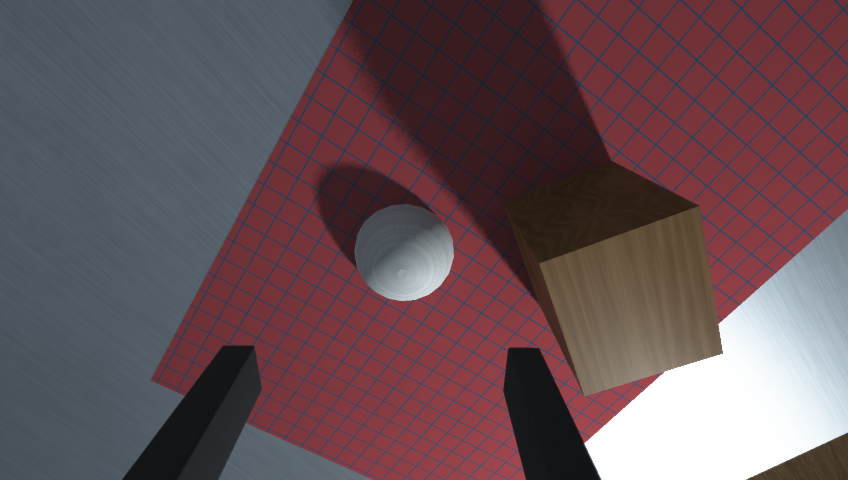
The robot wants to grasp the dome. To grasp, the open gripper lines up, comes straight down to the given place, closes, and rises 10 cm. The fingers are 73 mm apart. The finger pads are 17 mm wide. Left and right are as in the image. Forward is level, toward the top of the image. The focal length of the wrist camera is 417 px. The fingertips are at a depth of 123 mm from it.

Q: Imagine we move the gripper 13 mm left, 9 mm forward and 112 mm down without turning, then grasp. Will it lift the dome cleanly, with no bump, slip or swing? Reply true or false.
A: false

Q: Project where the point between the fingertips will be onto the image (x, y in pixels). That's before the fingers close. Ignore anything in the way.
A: [374, 214]

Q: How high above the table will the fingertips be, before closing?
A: 14 mm

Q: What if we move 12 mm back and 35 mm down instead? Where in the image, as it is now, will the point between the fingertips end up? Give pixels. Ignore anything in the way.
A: [391, 332]

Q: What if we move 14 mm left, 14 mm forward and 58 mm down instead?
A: [358, 246]

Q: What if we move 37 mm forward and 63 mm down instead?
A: [392, 189]

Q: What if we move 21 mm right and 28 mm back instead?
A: [451, 439]

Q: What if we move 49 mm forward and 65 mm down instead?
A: [391, 159]

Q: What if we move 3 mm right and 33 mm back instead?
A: [395, 451]

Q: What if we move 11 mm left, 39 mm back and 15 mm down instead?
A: [361, 427]
